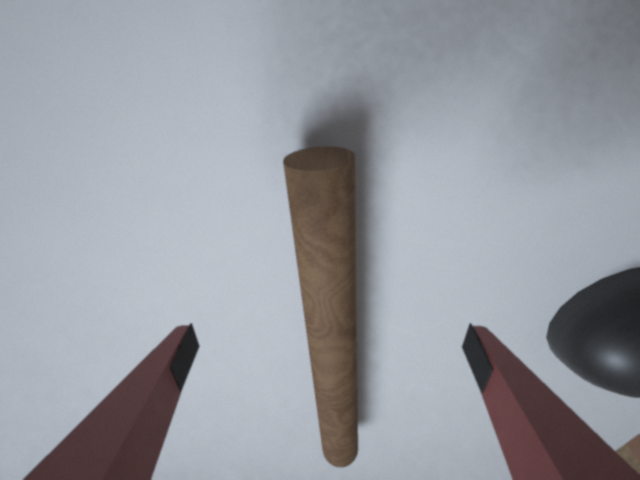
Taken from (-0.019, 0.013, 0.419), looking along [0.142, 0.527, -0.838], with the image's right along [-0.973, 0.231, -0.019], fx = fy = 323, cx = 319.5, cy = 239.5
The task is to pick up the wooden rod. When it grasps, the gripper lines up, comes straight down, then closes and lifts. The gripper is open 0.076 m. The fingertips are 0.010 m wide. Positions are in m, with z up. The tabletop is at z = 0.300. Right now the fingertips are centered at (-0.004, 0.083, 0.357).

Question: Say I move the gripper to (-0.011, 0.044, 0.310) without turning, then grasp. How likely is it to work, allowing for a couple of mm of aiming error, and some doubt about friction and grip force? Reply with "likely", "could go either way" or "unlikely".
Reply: could go either way

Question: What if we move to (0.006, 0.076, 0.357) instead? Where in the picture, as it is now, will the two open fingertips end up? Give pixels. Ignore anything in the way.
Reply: (154, 321) and (429, 322)
